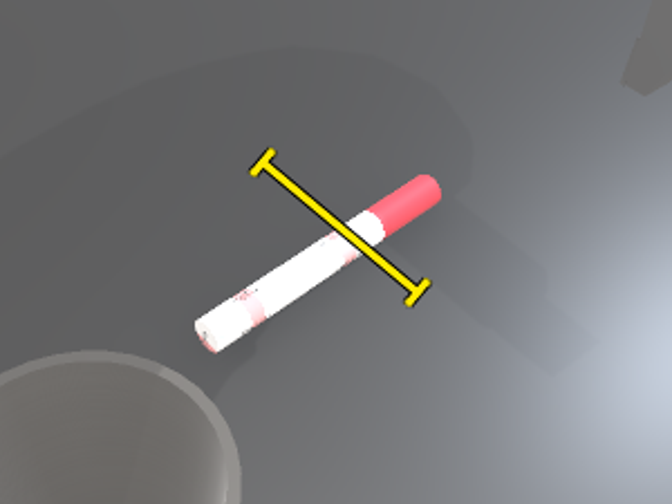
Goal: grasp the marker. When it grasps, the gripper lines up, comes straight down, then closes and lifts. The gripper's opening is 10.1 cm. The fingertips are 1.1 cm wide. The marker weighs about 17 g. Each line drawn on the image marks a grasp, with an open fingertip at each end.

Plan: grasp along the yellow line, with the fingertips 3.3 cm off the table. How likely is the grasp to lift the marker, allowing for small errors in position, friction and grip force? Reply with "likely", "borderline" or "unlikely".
unlikely
